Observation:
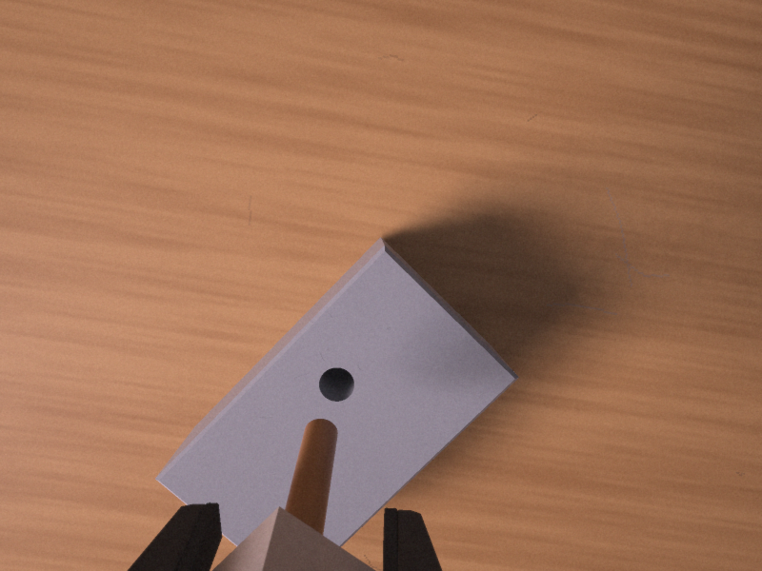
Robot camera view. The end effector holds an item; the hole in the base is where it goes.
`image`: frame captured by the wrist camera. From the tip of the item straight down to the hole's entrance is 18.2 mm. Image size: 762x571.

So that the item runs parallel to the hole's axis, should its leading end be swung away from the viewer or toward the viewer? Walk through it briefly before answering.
If it were straight, the item would be seen about 25° from end-on
It's seen about 37° from end-on
Its rear end leans 37 - 25 = 12° away from the viewer, so its leading end points toward the viewer
Final answer: Away
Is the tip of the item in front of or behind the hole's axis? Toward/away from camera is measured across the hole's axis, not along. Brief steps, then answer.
Leading end at (321, 431), hole at (336, 384)
Gap along the axis ≈ 18.2 mm
Pushed straight in, it lands at (328, 396)
Its miss has a component of 13.0 px away from the viewer
Scale that way ≈ 4.15 px/mm
Offset = 13.0 / 4.15 = 3.1 mm
Final answer: Behind
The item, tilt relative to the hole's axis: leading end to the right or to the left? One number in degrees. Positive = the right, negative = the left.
0
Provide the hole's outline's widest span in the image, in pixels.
36 px
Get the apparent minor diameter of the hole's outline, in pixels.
34 px
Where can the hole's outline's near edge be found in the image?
(339, 367)
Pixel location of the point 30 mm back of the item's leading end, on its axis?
(295, 561)
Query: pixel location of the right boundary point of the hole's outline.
(354, 387)
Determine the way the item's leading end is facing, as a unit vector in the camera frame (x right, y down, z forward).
[0.01, -0.35, 0.94]
